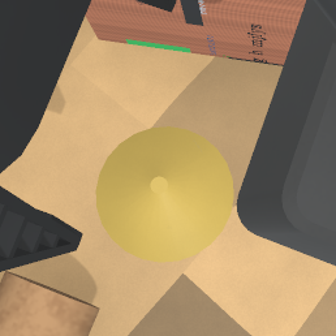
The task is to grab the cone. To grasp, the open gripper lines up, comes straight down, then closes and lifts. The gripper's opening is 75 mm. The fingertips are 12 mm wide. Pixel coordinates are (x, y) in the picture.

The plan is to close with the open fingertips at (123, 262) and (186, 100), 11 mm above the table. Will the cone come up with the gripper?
No.
